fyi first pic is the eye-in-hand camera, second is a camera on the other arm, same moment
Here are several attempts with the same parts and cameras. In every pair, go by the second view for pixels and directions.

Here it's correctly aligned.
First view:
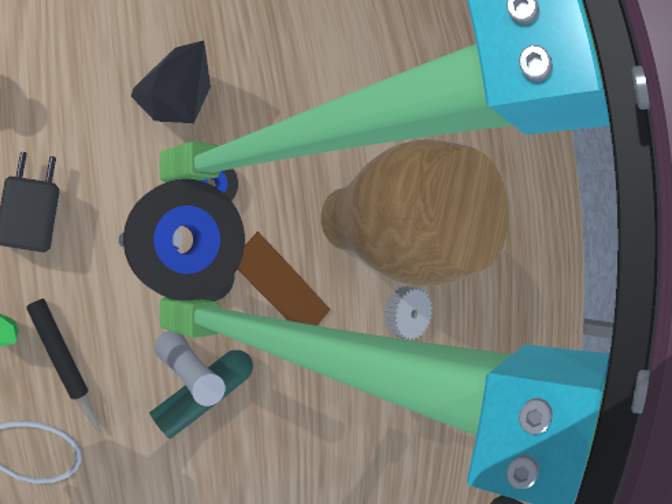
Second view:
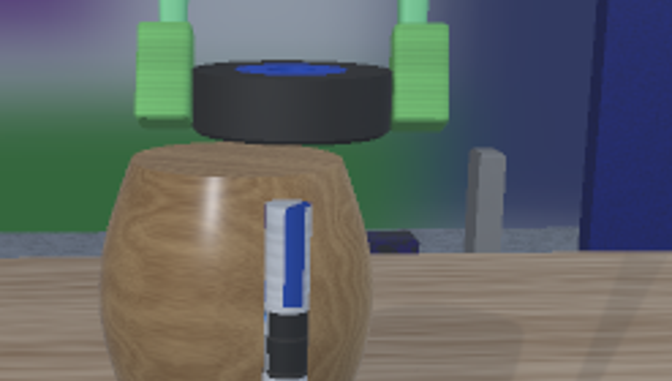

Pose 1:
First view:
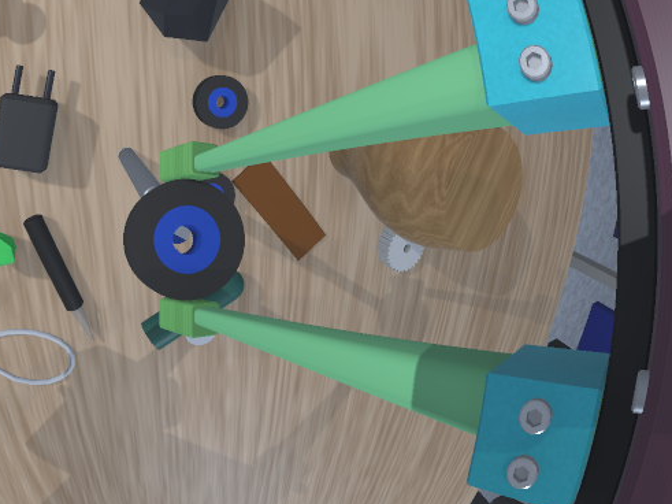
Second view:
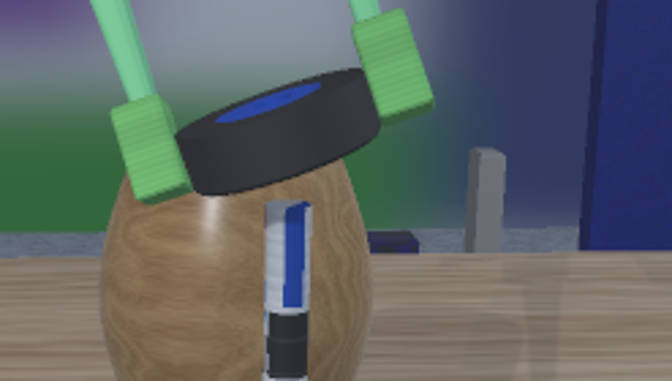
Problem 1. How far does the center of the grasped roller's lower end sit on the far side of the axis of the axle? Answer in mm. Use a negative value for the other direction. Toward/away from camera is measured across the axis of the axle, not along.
-1.4
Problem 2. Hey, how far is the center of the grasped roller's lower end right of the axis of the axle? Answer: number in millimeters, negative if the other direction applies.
-0.3
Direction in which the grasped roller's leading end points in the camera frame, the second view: [0.34, 0.92, 0.21]

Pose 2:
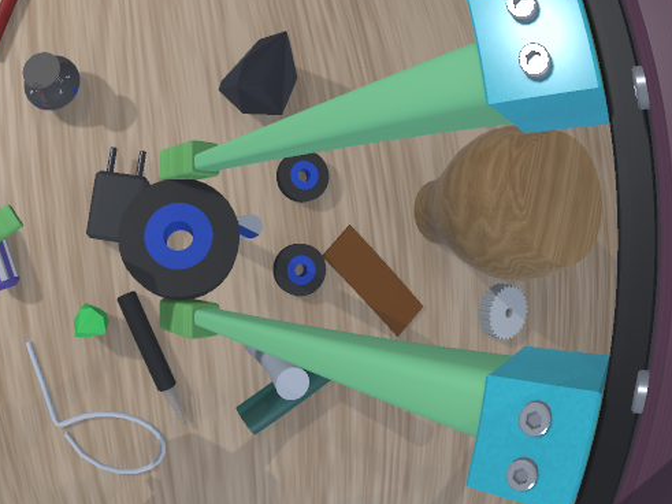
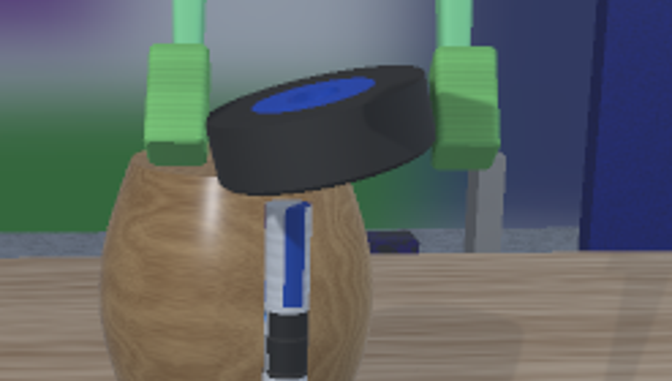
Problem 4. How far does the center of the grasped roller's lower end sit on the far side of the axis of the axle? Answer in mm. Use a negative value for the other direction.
-22.7
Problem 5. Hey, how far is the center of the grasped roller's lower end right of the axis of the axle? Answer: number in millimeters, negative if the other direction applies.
6.1
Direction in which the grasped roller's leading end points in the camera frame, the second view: [0.23, 0.94, 0.27]

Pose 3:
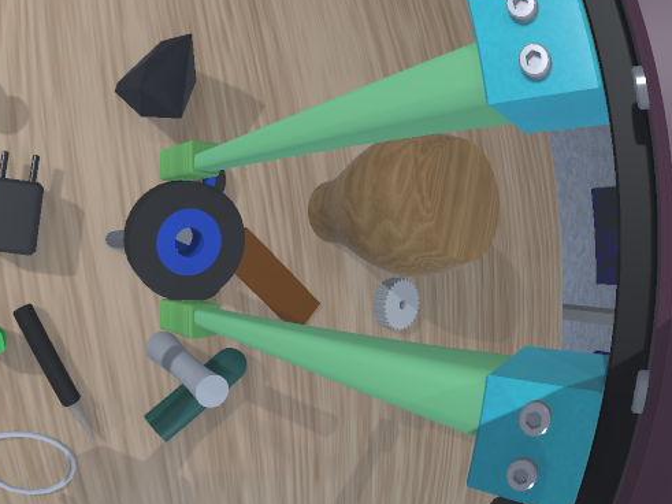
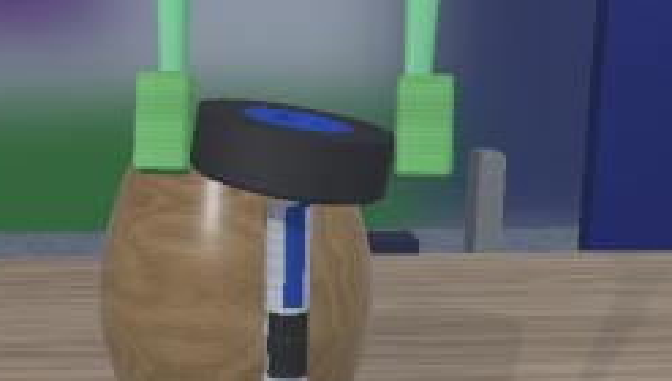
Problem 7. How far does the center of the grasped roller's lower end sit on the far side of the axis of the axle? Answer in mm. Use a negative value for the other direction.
-2.5
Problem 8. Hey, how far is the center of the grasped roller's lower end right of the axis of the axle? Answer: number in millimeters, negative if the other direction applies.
-0.5
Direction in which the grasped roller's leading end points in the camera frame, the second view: [-0.16, 0.96, 0.25]

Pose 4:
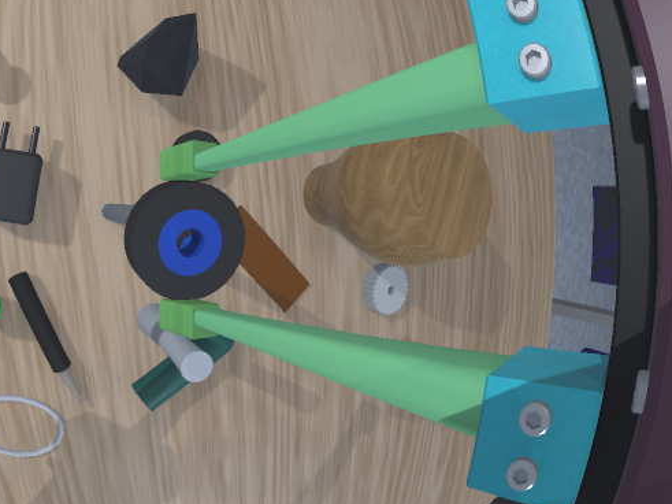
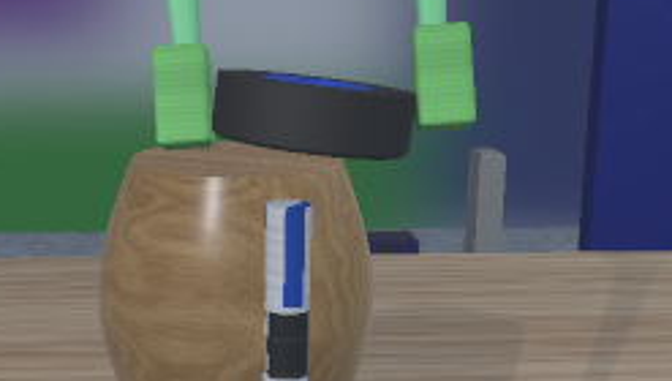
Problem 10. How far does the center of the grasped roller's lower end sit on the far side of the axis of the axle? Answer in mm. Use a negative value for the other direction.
-0.9
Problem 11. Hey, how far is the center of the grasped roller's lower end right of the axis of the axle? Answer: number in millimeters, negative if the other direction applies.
3.3
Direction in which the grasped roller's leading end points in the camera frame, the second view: [-0.11, 0.97, 0.20]
